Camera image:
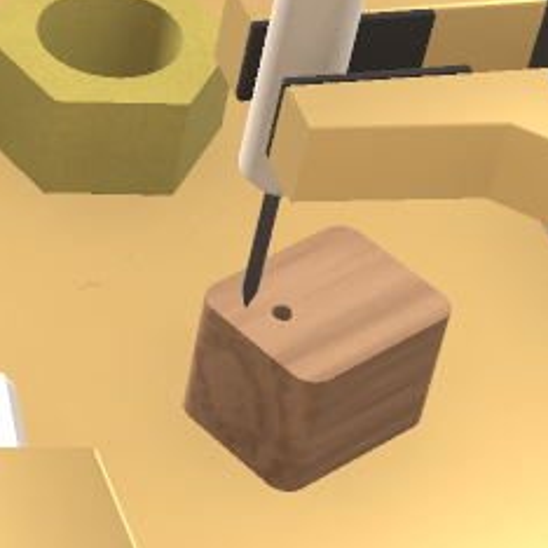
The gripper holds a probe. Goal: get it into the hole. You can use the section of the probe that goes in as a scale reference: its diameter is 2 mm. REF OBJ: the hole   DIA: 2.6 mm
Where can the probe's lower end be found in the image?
(245, 307)

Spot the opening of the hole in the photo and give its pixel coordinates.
(283, 312)

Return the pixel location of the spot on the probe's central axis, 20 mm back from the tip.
(275, 184)

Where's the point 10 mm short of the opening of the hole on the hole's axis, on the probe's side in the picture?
(296, 253)

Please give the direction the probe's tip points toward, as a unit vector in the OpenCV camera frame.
[-0.01, 0.77, 0.64]

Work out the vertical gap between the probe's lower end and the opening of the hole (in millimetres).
1.2

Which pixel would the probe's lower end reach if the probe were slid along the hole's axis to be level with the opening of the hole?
(244, 314)

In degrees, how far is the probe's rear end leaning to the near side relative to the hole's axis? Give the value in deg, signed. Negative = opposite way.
-1

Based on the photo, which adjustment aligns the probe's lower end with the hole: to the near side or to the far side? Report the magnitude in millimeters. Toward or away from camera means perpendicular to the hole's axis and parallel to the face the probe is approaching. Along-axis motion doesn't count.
1.9 mm to the far side

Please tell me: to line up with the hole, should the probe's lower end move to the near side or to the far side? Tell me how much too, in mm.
1.9 mm to the far side

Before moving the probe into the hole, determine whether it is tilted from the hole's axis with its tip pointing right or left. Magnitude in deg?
1 deg left

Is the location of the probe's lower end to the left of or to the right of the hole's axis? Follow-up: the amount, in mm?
4.5 mm left

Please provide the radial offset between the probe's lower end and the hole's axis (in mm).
4.9
